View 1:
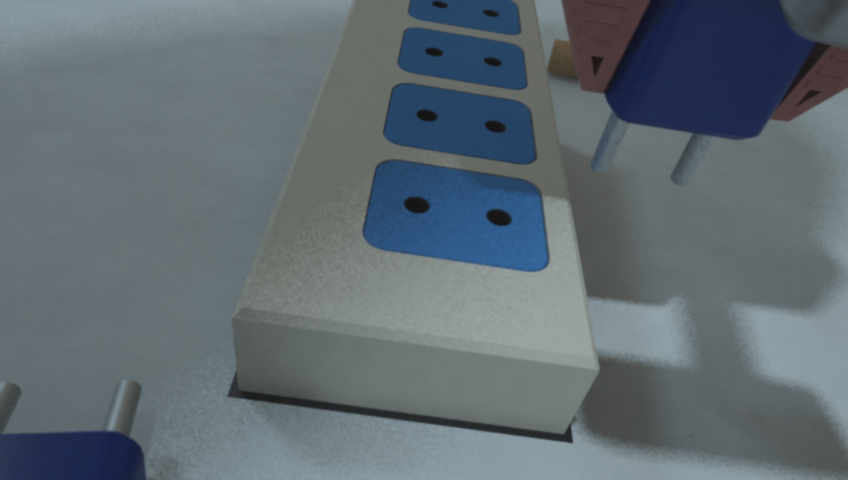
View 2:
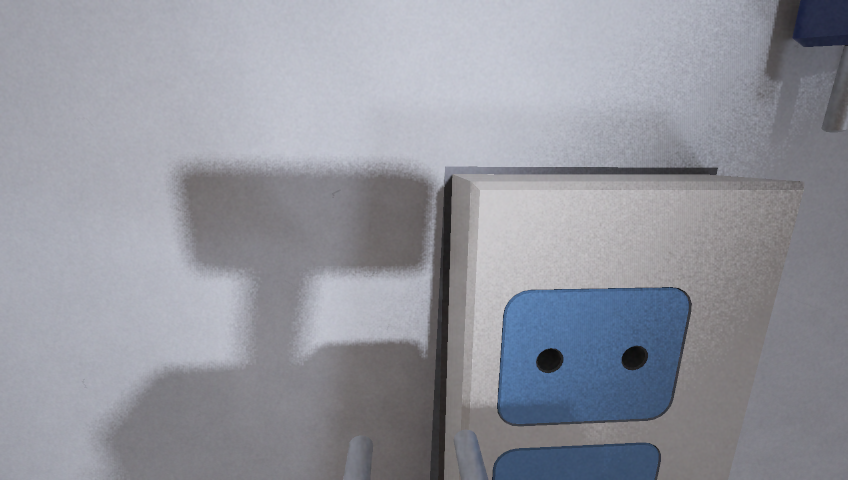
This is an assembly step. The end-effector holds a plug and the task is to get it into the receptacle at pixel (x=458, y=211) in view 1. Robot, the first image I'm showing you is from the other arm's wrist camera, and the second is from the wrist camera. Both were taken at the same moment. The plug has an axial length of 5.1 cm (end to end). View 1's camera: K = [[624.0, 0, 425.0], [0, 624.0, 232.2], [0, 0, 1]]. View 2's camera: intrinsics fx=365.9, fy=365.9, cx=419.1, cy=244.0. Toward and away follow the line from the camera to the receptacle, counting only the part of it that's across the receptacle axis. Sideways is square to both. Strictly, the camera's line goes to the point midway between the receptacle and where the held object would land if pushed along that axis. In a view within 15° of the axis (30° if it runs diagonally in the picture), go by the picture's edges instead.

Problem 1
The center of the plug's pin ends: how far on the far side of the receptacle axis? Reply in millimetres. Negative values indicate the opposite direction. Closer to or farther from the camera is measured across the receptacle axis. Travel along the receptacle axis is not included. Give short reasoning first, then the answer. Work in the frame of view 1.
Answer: View 1: tip at [638, 175], receptacle at [458, 211]
View 2: tip at [413, 440], receptacle at [592, 359]
Let g be the gap along the axis, d the offset away from view 1's camera, and s the offset to the right in view 1
s ≈ 35.5 mm
In view 1 it looks 17.3 mm out along the axis: 0.78 g + 0.62 d - 0.1 s = 17.3
In view 2 it looks -33.8 mm across the axis (right is positive): -0.87 d - 0.49 s = -33.8
Solving: g = 11.7 mm, d = 18.9 mm
Final answer: 18.9

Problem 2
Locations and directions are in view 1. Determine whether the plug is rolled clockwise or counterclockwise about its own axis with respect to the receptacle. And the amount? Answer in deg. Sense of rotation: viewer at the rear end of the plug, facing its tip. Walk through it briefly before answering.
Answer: Across its tip, its midline runs from [589, 167] to [687, 182]
Matched to the receptacle, that would run from [589, 166] to [687, 183]
So it's rolled about 1° counterclockwise
Final answer: Counterclockwise, 1 degree

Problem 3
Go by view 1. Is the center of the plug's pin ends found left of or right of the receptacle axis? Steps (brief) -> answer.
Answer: Tip at [638, 175], receptacle at [458, 211]
Gap along the axis ≈ 11.9 mm
Pushed straight in, it lands at [620, 214]
Its miss has a component of 153.8 px right
Scale that way ≈ 4.33 px/mm
Offset = 153.8 / 4.33 = 35.5 mm
Final answer: Right

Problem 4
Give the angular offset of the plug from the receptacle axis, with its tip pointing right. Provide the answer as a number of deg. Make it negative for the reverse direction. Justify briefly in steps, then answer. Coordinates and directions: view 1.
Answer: Tip at [638, 175]
30 mm back along its center line: [697, 54]
If it were straight, that would be at [695, 53]
The difference has a component of 2.0 px right
At about 5.31 px/mm, that's 2.0 / 5.31 = 0.4 mm
Its rear end leans asin(0.4 / 30) = 1° that way, so its tip points left
Final answer: -1

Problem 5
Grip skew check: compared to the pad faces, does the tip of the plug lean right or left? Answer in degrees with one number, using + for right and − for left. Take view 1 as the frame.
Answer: -1
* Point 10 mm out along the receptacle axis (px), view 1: [466, 176]
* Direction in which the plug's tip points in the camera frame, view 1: [-0.16, 0.73, 0.67]
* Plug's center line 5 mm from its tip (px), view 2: [414, 462]
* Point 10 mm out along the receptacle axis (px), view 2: [620, 388]
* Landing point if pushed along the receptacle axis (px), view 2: [410, 398]

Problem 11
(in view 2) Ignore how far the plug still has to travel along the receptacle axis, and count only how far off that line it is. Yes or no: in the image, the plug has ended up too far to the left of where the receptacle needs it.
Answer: Yes

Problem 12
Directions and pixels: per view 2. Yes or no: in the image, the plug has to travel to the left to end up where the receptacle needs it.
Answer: No
